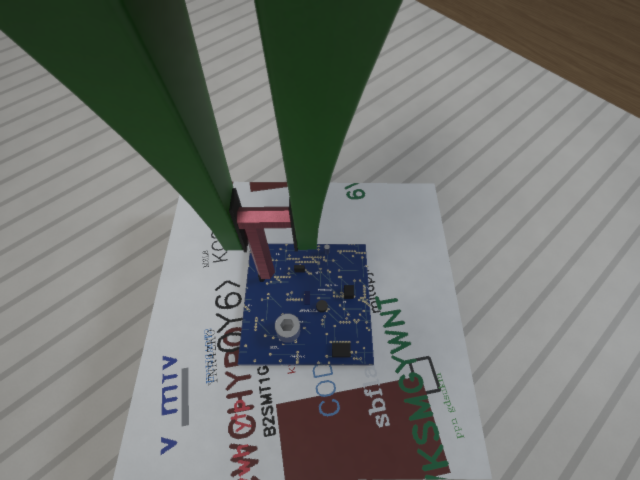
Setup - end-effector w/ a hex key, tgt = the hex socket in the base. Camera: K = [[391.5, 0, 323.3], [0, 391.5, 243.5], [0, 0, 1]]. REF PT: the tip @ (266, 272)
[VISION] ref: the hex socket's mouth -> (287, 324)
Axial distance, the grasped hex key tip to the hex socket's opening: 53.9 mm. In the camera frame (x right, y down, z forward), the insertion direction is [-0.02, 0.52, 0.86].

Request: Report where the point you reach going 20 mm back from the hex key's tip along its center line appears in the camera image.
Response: (258, 246)
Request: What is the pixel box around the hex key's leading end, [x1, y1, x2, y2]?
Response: [259, 267, 273, 278]
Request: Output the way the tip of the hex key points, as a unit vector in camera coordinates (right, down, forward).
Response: [0.02, 0.53, 0.85]
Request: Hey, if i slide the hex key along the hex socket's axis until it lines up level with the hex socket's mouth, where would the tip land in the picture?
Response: (277, 320)
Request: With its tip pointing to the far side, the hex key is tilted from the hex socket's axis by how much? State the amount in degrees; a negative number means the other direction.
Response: -1
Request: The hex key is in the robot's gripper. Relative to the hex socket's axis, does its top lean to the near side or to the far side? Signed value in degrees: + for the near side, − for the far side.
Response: -1
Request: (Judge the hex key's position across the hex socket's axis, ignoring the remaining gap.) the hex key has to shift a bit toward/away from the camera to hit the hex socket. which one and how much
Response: toward, 3.4 mm
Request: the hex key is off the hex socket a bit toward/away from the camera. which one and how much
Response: away, 3.4 mm
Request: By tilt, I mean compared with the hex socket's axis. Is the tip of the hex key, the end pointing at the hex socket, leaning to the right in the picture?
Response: Yes
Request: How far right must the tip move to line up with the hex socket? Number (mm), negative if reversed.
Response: +4.5
